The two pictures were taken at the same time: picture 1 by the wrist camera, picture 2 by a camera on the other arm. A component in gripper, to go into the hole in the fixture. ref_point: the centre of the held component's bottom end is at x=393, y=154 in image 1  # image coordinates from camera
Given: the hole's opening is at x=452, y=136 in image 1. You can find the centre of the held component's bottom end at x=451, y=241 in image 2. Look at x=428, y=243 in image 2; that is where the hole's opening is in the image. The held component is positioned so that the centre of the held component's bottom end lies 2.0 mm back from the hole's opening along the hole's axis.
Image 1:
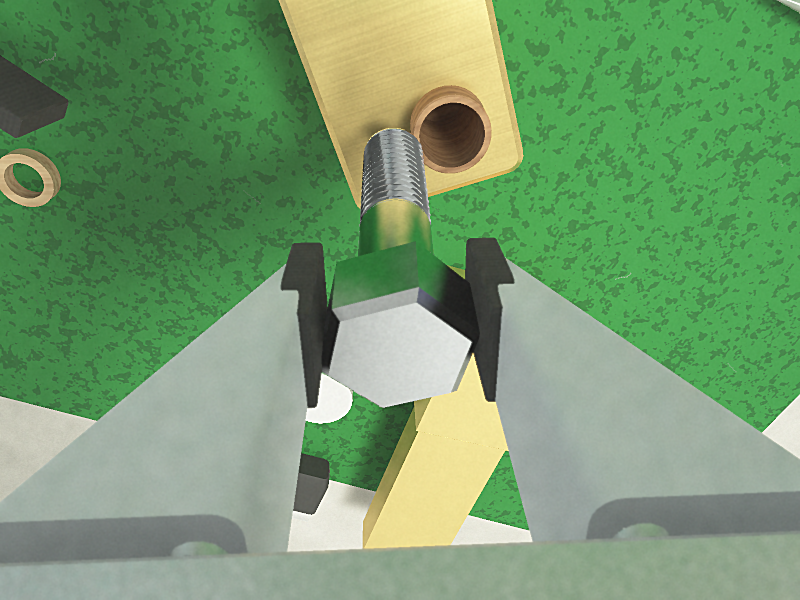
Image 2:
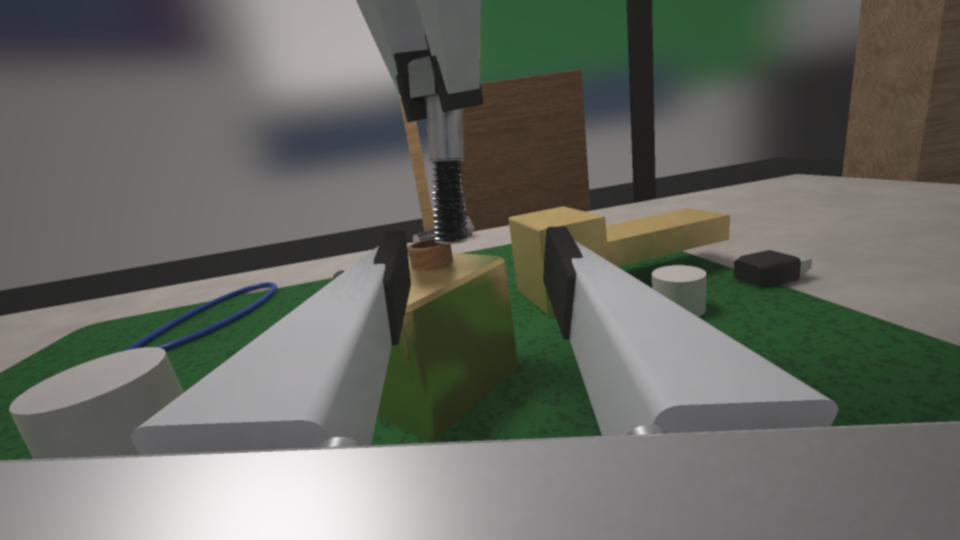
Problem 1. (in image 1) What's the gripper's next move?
Swing the component's rear end 2° to the right and 7° toward the viewer, pivoting on its leading end. Move the component 16.0 mm to the right and 1.0 mm toward the viewer. Then push it straight in.
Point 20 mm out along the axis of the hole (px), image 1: x=460, y=162
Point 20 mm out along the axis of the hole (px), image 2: x=421, y=202
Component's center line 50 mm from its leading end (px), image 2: x=445, y=126
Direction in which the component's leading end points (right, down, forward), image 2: [0.04, 0.97, 0.24]
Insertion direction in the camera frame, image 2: [0.14, 0.94, 0.30]
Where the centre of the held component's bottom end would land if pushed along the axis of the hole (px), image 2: x=452, y=245
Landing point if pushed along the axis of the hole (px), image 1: x=393, y=152

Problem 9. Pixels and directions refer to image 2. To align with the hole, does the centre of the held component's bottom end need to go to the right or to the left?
Left

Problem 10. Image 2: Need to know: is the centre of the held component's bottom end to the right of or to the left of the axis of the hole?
Right
